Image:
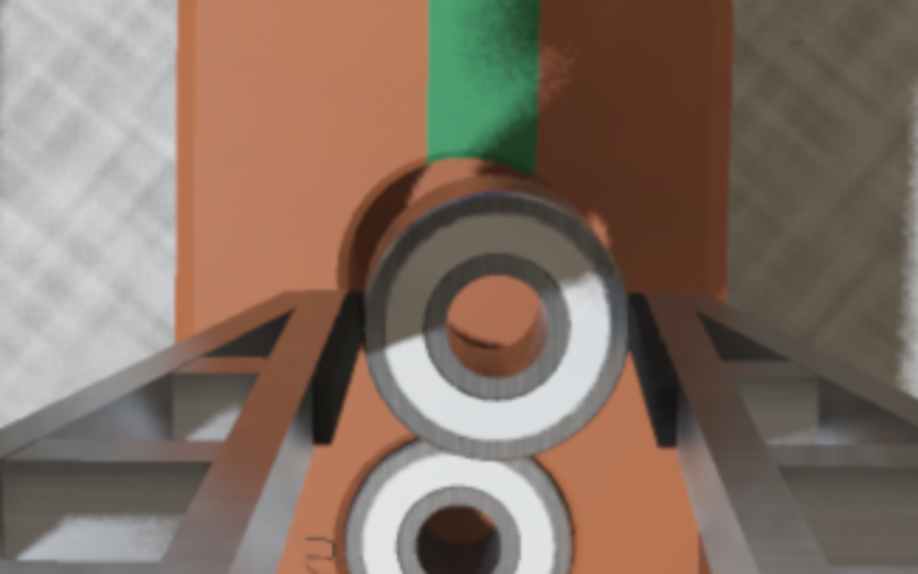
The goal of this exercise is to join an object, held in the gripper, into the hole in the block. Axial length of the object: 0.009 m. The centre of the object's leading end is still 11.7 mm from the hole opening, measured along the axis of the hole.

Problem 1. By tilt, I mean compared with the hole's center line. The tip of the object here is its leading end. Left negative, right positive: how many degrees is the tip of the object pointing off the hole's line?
-3.5°
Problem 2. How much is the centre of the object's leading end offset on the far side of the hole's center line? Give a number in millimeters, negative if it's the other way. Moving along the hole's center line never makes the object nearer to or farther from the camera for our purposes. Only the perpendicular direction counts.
-1
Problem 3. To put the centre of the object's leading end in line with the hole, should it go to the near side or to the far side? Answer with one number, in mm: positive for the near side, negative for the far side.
-1
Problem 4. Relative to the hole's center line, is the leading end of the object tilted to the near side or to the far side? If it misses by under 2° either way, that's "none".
Far side
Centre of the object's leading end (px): [490, 301]
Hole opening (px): [463, 276]
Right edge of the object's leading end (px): [615, 305]
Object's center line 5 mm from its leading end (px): [494, 314]
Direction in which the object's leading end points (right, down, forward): [-0.05, 0.01, 1.00]
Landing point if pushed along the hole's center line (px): [491, 264]
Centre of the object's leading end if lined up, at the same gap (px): [460, 314]
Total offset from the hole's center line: 3 mm
